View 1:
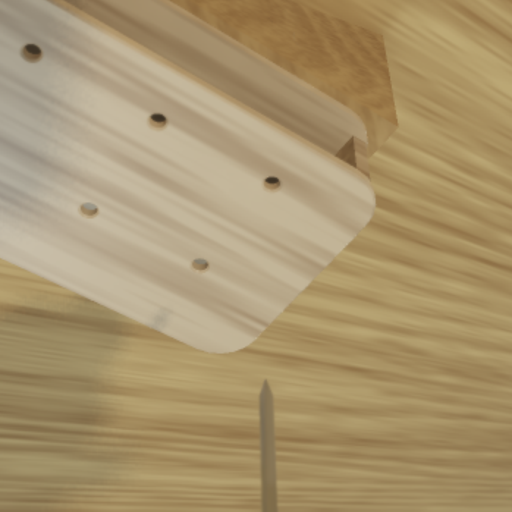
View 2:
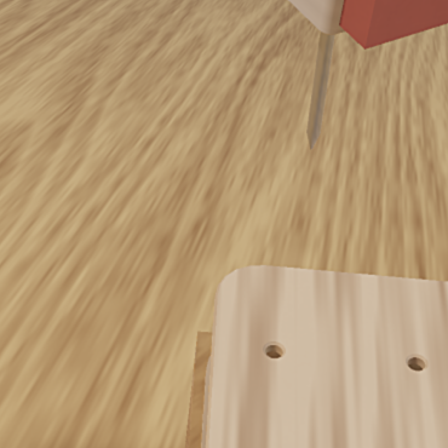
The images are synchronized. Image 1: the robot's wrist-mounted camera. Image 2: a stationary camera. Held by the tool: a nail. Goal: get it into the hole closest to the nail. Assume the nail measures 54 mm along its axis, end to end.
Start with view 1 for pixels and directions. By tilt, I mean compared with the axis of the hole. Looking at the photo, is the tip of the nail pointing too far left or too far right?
It's pointing too far left.
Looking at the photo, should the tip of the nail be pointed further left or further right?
It should be pointed further right.
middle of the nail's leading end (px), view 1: (265, 379)
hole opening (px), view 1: (271, 184)
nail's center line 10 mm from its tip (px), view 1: (267, 443)
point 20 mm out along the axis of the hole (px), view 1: (270, 266)
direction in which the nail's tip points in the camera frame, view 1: [-0.07, -0.53, 0.85]
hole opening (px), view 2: (274, 350)
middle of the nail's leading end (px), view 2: (311, 149)
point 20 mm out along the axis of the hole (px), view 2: (289, 260)
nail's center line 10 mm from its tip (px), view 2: (319, 88)
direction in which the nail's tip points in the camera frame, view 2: [-0.07, 0.76, 0.65]
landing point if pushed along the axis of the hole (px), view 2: (276, 352)
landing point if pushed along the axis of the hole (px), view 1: (268, 184)
